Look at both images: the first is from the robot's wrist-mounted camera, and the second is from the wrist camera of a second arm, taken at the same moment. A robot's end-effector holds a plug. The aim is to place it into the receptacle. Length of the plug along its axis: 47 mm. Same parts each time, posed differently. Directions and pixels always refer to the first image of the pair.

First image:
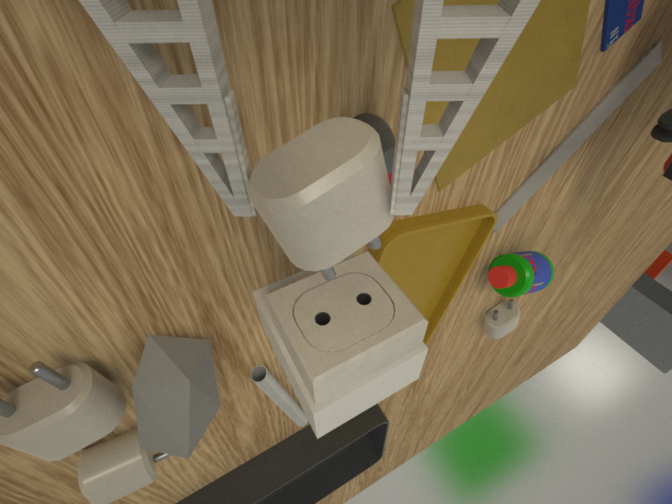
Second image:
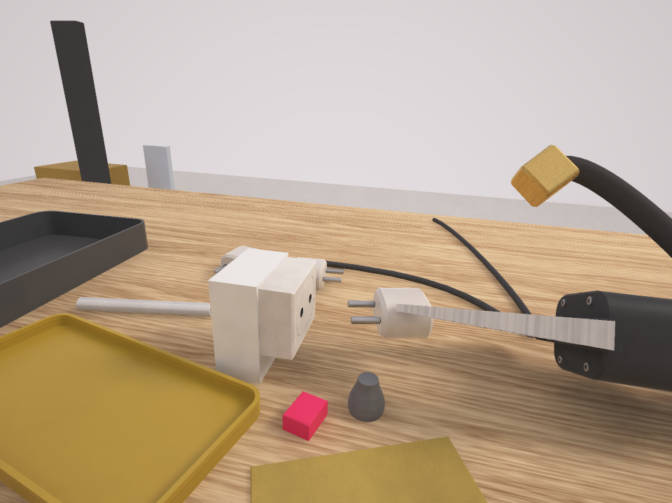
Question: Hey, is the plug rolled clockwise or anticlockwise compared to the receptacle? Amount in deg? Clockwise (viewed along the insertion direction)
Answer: Anticlockwise, 1°
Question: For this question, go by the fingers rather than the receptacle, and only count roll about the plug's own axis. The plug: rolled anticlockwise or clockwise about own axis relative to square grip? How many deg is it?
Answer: Anticlockwise, 31°
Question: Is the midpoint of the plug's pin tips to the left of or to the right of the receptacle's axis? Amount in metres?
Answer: Right, 0.0033 m
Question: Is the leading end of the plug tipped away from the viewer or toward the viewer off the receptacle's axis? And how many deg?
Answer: Away, 8°
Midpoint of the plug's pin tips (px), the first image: (353, 260)
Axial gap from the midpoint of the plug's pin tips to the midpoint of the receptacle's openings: 0.0282 m

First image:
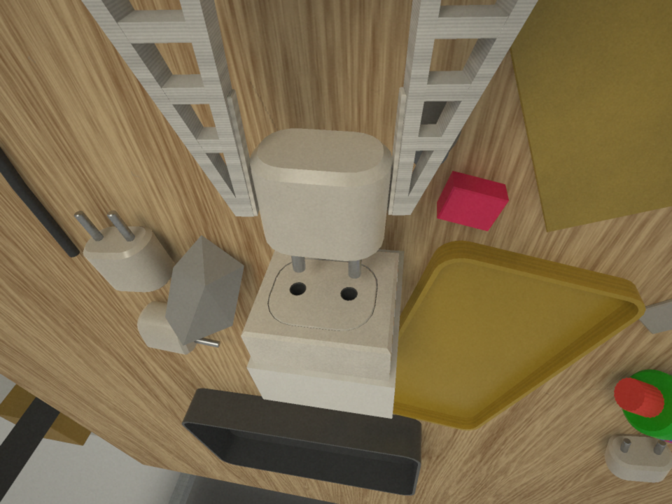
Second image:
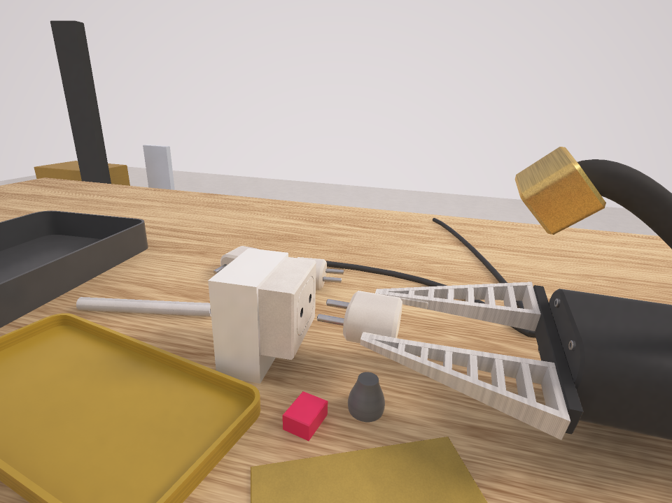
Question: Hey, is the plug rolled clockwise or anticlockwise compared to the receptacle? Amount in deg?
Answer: Anticlockwise, 1°
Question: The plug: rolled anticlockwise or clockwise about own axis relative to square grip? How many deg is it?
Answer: Clockwise, 8°
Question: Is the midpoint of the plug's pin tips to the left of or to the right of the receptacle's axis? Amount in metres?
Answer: Right, 0.0023 m
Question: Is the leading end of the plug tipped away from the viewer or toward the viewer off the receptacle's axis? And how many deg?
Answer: Away, 1°
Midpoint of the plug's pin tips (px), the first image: (326, 271)
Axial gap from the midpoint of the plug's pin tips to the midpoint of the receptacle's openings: 0.0112 m

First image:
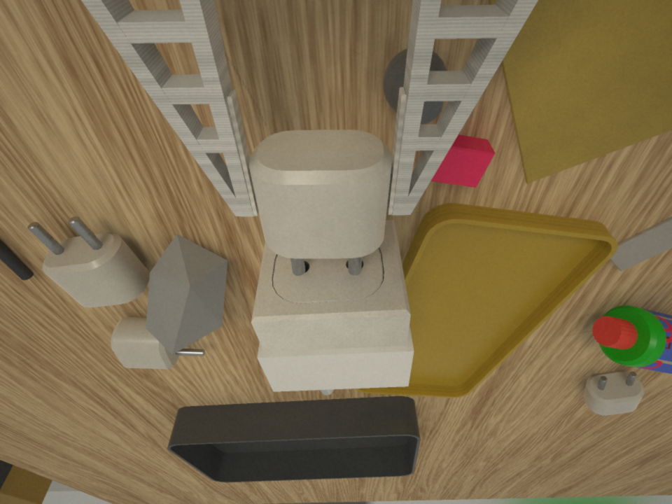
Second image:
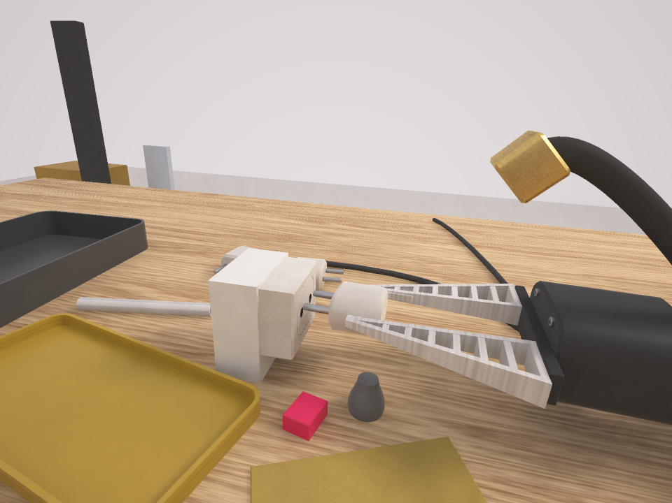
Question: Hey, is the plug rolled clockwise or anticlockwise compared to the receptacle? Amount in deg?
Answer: Clockwise, 1°
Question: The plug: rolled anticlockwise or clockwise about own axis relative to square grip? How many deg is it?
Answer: 0°
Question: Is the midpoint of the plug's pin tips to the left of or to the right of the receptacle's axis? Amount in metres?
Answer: Left, 0.0006 m
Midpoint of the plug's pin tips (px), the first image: (326, 271)
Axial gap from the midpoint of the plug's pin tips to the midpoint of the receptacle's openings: 0.0018 m

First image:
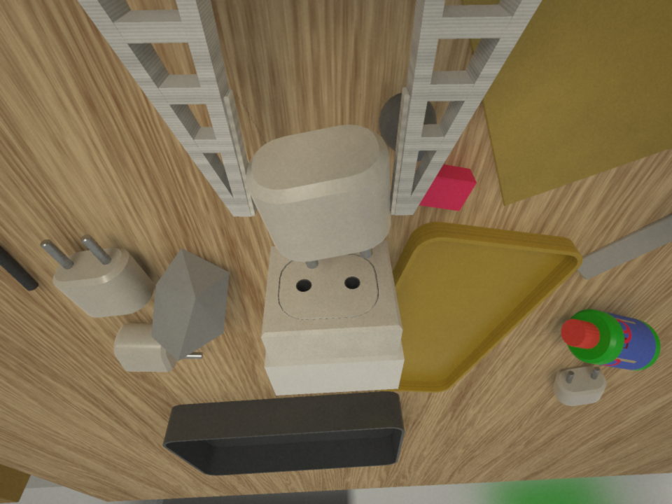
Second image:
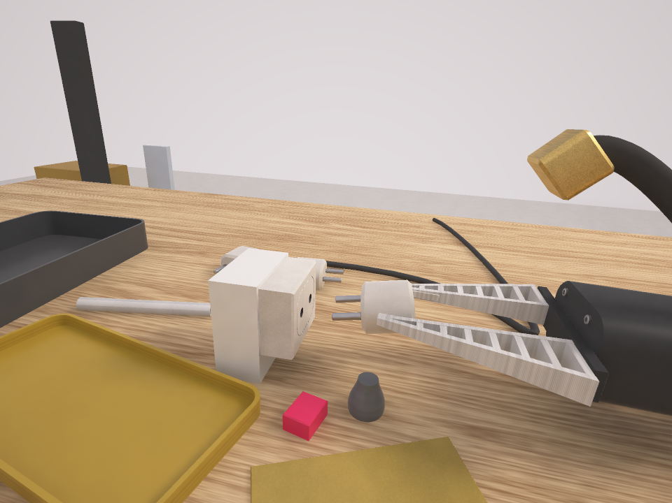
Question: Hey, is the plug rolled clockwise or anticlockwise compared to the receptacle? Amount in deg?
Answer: Anticlockwise, 5°
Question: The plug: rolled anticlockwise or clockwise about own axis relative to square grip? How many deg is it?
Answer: Anticlockwise, 8°
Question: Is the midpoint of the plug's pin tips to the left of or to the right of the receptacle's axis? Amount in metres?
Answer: Right, 0.0048 m
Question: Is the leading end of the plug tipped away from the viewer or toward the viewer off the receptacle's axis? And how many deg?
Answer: Away, 7°
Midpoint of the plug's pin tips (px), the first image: (339, 259)
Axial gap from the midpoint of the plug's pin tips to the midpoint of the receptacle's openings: 0.0189 m

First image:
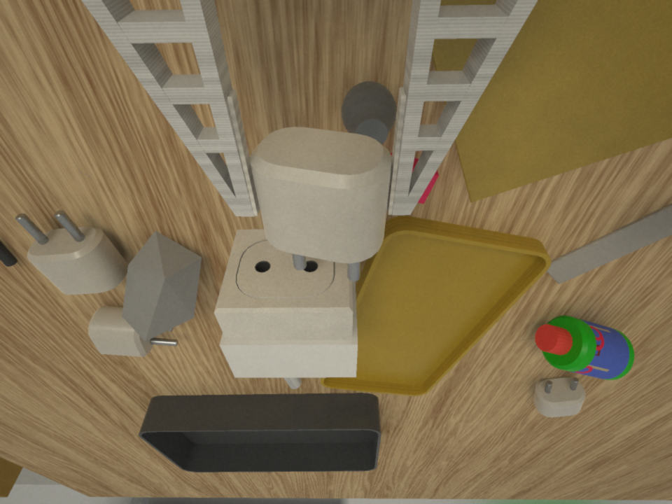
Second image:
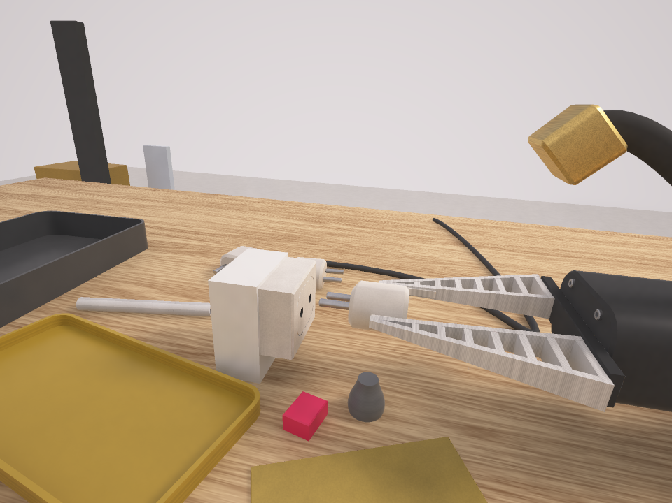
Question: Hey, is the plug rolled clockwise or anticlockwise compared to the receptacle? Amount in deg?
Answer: Clockwise, 15°
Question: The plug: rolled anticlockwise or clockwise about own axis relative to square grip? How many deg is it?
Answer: Clockwise, 15°
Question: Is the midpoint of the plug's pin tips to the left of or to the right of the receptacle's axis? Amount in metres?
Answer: Right, 0.0144 m
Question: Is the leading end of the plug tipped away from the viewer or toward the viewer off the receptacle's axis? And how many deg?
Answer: 0°
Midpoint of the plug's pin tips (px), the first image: (326, 271)
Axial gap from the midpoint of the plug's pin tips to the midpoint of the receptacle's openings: 0.0149 m

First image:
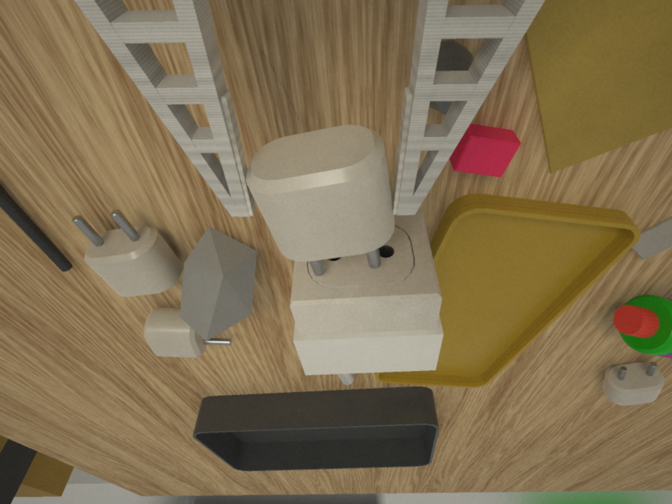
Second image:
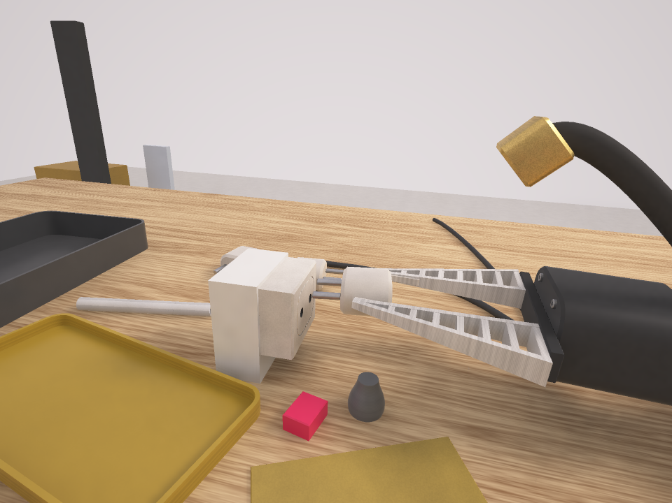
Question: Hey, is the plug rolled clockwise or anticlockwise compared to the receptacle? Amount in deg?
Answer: 0°
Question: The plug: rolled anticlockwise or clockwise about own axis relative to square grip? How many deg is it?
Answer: 0°
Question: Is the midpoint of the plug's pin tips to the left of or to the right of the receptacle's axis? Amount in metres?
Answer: Left, 0.0049 m
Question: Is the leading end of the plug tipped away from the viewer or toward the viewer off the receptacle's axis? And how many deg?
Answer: Away, 1°
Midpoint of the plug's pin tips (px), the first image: (347, 268)
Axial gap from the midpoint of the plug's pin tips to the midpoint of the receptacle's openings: 0.0043 m
